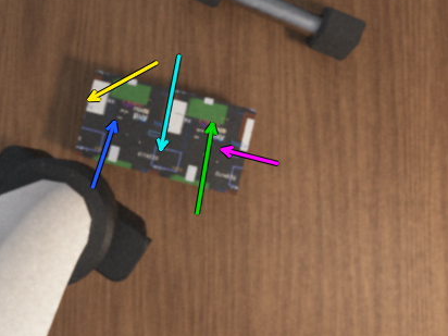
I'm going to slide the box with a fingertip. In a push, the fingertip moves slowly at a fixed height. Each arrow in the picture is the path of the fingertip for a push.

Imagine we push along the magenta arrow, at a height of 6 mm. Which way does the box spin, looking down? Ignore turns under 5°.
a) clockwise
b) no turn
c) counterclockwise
b
